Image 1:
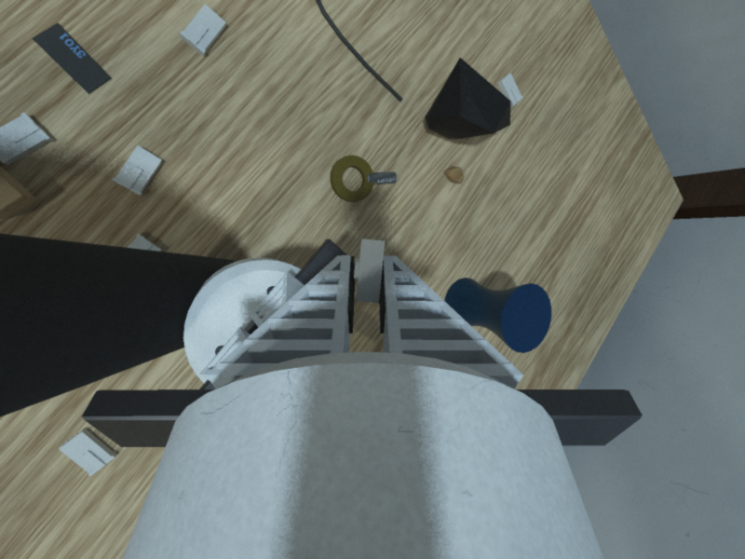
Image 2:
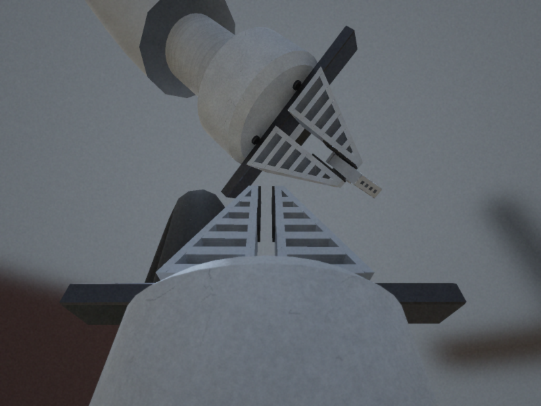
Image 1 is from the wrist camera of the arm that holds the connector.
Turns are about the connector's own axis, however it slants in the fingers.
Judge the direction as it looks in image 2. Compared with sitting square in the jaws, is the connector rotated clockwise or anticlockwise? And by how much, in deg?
Anticlockwise, 5°
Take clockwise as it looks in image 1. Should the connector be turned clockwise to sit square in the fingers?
No
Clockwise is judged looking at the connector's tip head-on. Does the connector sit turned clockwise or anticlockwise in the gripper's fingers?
Anticlockwise
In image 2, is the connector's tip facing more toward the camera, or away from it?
Toward
